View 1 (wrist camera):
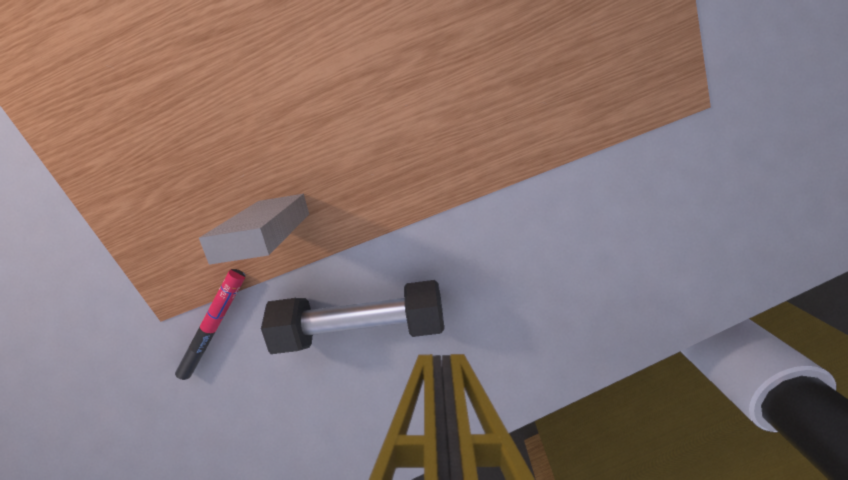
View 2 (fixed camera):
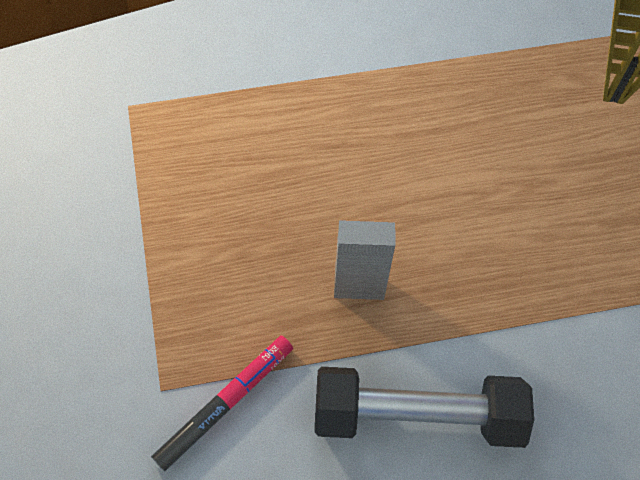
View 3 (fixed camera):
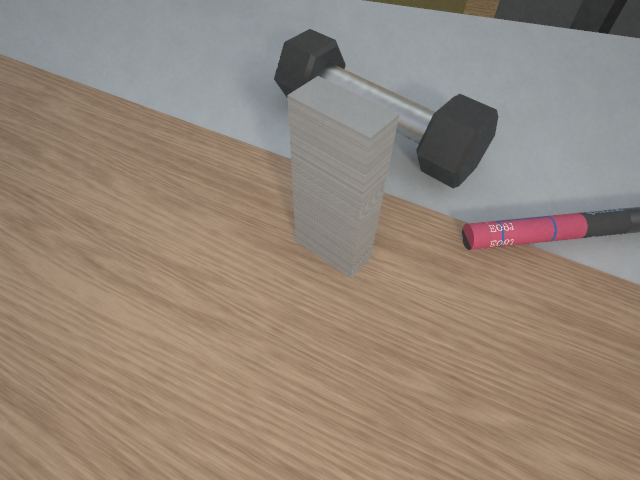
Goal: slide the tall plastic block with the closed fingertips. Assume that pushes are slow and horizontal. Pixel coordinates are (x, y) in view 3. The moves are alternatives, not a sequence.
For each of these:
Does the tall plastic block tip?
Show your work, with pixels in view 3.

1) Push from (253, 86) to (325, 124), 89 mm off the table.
Center of mass: (336, 190)
The push is 89 mm up, and the edge of the base is 22 mm past the center of mass.
Tipping takes table friction over about 0.2, and most tables have more.
Answer: Yes

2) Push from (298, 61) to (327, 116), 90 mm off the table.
Center of mass: (336, 190)
The push is 90 mm up, and the edge of the base is 22 mm past the center of mass.
Tipping takes table friction over about 0.2, and most tables have more.
Answer: Yes
